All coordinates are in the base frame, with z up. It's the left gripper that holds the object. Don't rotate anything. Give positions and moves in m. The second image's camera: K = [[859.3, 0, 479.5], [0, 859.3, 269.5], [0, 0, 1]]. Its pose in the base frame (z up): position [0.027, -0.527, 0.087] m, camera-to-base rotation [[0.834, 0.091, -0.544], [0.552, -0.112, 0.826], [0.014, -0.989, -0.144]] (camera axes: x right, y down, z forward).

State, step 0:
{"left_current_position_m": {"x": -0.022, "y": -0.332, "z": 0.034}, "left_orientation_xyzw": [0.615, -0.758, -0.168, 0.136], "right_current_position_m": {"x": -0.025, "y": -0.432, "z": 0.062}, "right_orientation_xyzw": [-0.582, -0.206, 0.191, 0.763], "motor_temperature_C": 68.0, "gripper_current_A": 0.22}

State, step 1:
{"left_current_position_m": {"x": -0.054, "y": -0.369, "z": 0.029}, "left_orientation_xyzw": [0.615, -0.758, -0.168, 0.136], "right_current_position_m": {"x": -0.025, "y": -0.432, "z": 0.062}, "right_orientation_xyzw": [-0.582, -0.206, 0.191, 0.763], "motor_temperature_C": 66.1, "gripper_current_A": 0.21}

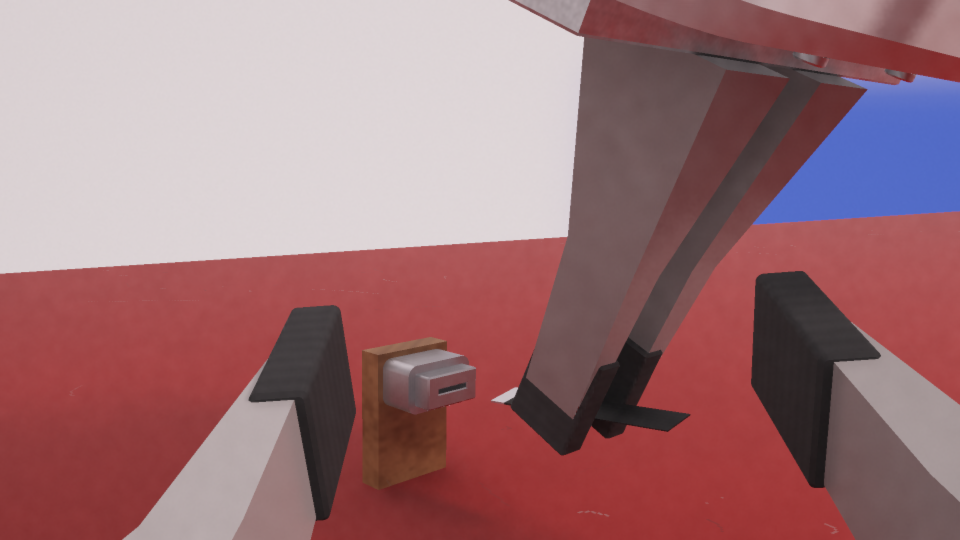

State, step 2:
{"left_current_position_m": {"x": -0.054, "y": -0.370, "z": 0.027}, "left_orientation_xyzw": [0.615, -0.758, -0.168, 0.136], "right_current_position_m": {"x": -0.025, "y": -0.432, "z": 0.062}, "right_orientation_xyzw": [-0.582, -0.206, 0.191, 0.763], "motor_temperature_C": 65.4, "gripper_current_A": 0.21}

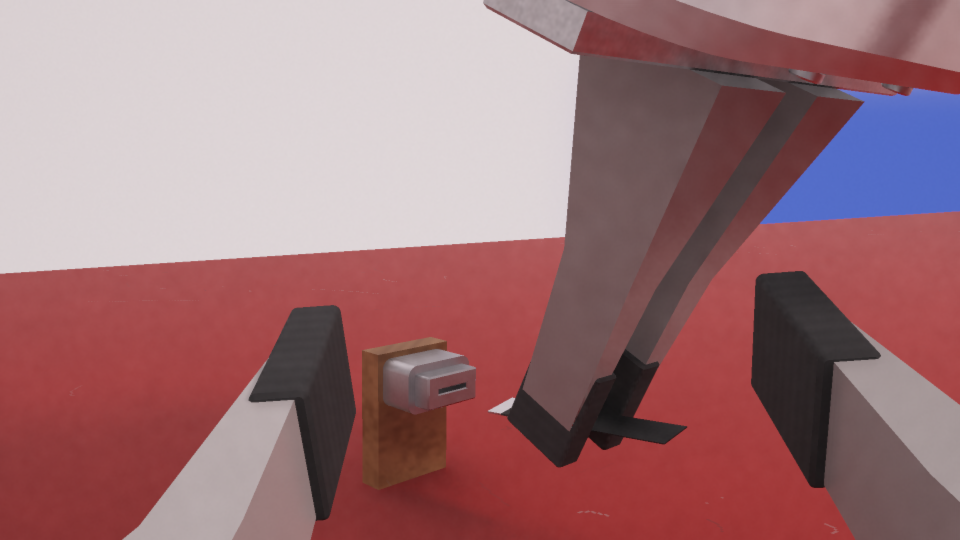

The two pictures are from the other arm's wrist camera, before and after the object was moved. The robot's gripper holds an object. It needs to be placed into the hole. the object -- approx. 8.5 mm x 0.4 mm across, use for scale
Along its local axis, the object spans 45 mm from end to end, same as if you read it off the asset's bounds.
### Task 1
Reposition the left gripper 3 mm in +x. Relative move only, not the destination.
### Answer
{"x": 0.003, "y": 0.000, "z": 0.000}
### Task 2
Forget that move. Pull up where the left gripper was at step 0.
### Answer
{"x": -0.022, "y": -0.332, "z": 0.034}
